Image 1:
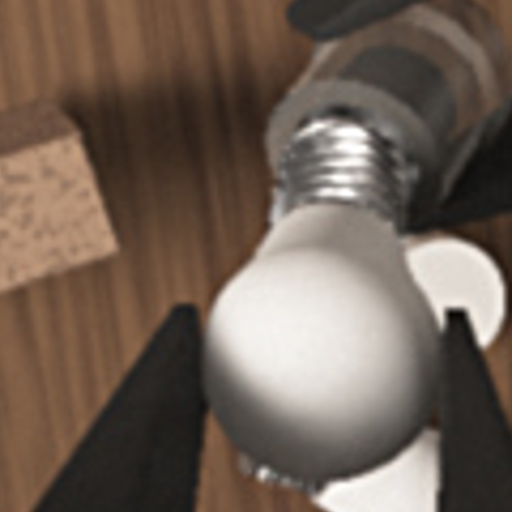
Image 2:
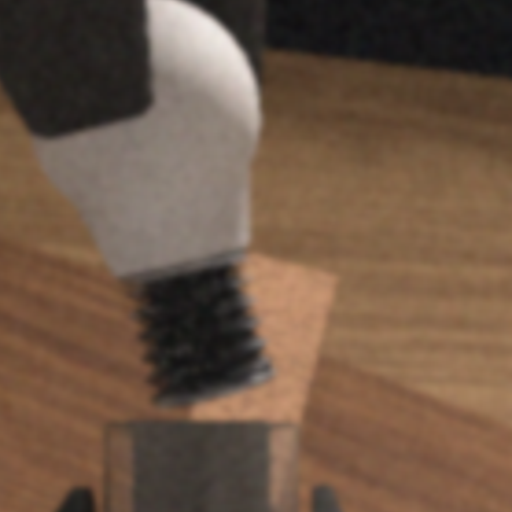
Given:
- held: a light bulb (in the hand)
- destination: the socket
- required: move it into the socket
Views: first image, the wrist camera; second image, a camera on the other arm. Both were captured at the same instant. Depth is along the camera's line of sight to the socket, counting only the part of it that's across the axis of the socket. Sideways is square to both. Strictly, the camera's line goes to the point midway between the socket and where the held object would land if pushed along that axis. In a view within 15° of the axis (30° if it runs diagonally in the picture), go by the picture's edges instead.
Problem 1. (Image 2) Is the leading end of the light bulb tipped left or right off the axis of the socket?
right

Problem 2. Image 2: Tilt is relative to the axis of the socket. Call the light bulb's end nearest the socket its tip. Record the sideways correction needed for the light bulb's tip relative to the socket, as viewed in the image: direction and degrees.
Left, 14°

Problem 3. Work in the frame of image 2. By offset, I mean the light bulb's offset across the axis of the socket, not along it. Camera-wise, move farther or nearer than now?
Farther

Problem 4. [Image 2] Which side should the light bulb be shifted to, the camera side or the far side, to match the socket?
The far side, 0.9 mm.

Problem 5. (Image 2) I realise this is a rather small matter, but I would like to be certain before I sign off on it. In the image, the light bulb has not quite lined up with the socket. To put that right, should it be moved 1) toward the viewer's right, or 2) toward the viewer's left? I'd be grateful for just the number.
2

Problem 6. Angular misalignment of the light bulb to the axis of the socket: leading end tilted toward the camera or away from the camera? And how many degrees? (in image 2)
away, 12°
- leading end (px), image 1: (344, 166)
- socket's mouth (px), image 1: (354, 163)
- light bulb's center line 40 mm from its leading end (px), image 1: (315, 451)
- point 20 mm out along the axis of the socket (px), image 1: (283, 264)
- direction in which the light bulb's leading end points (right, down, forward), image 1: [-0.01, -0.69, 0.72]
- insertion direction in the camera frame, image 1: [0.28, -0.57, 0.77]
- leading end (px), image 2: (214, 392)
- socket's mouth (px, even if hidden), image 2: (201, 425)
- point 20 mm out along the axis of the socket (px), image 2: (200, 235)
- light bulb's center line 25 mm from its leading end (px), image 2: (154, 153)
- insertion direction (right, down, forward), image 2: [0.00, 1.00, 0.00]
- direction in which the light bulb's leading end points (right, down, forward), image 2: [0.22, 0.95, 0.22]
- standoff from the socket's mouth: 3.4 mm
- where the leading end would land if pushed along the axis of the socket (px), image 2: (214, 424)
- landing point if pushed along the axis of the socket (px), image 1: (355, 150)

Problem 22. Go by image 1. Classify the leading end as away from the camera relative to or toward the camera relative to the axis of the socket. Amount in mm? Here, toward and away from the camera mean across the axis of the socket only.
toward, 1.5 mm

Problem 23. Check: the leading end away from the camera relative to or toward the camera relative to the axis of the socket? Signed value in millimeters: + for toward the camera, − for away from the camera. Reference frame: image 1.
1.5
